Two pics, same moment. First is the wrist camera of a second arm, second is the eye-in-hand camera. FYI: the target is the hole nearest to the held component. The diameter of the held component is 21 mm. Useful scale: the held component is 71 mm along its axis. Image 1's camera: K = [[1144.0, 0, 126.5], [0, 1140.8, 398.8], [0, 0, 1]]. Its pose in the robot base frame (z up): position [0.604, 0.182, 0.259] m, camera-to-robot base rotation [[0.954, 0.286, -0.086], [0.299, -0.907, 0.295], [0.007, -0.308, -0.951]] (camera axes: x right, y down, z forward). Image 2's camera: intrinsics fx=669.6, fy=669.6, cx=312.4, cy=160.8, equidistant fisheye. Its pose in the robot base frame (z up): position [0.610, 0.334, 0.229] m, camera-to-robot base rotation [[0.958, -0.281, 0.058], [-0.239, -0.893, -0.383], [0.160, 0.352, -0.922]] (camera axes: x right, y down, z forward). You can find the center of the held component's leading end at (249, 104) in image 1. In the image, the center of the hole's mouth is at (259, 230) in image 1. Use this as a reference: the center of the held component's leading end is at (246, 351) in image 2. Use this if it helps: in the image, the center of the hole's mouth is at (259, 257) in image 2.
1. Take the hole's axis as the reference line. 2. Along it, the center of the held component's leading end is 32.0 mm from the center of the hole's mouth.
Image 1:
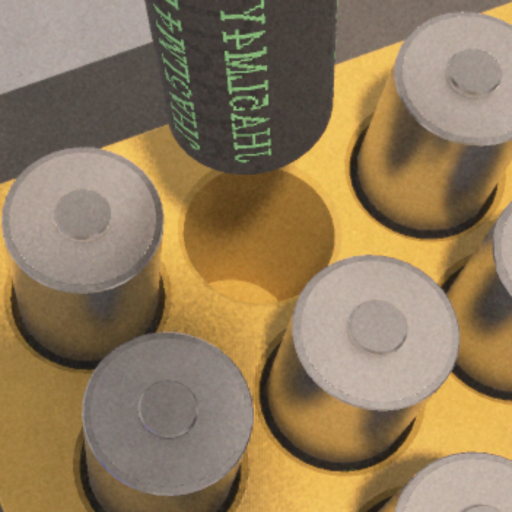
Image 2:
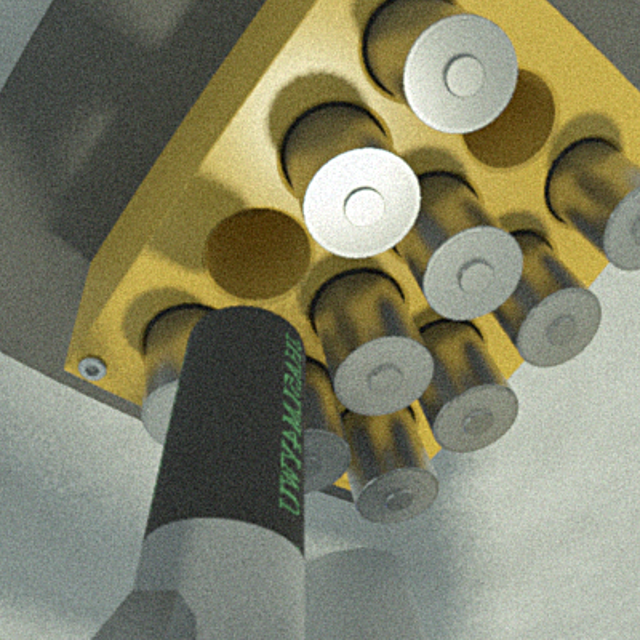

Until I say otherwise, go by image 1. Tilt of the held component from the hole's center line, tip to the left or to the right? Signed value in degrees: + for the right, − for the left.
9

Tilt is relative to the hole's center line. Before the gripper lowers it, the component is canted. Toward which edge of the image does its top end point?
Left

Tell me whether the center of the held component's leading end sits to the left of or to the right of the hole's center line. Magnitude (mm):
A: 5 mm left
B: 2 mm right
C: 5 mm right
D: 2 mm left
A
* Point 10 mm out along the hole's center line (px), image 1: (267, 199)
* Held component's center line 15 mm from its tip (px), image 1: (243, 27)
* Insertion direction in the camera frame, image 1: [-0.01, 0.31, 0.95]
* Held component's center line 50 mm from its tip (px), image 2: (218, 599)
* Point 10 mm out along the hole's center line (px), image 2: (263, 281)
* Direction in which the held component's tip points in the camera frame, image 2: [-0.01, -0.39, 0.92]
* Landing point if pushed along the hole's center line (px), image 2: (235, 263)
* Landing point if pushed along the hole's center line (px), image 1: (226, 219)
